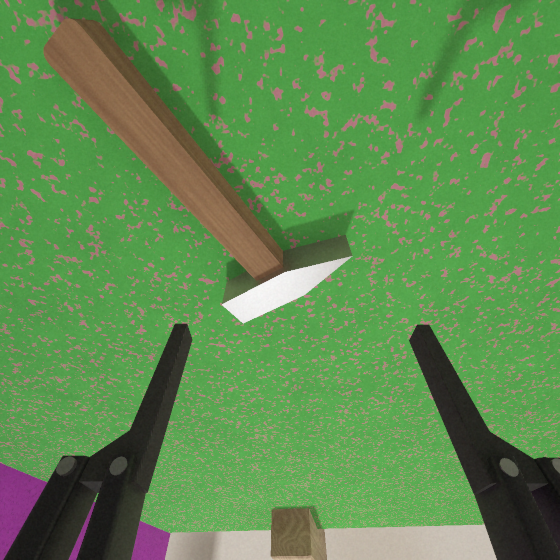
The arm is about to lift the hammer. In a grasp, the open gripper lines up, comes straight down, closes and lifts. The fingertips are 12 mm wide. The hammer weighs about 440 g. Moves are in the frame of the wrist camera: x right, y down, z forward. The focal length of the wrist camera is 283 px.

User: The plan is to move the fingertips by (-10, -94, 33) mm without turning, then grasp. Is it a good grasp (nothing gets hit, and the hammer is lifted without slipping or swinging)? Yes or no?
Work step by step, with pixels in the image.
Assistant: Open fingertips: (190, 156) and (367, 157)
Their height above the table: 5 mm
Way in: a finger hits the hammer at (176, 175).
Answer: No

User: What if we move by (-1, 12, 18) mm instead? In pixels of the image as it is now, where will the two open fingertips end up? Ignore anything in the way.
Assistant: (199, 349) and (394, 350)

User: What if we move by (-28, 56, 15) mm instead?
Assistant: (145, 436) and (343, 437)

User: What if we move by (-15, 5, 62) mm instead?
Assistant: (197, 322) and (347, 323)
